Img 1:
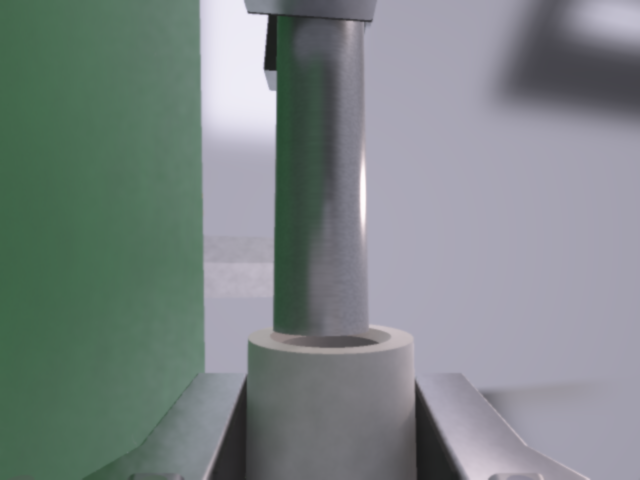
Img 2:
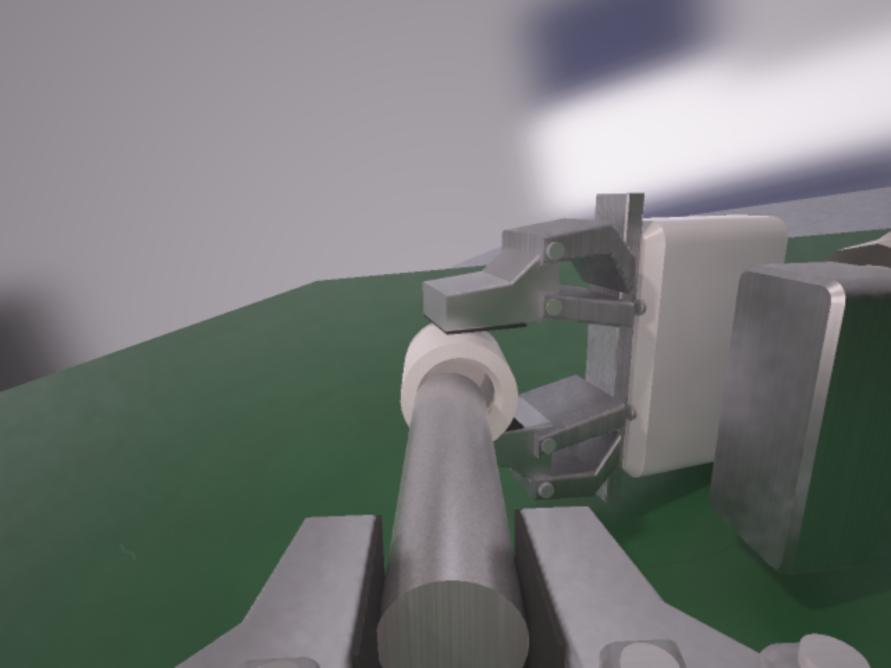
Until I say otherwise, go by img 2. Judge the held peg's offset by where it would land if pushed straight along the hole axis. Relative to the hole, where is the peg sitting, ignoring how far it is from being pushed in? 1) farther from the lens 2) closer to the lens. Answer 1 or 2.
1
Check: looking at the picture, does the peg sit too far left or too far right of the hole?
Too far left
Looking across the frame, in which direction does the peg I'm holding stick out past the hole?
To the left.
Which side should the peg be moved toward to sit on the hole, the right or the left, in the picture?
right
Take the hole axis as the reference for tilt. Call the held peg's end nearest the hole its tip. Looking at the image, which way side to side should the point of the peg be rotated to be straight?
Left
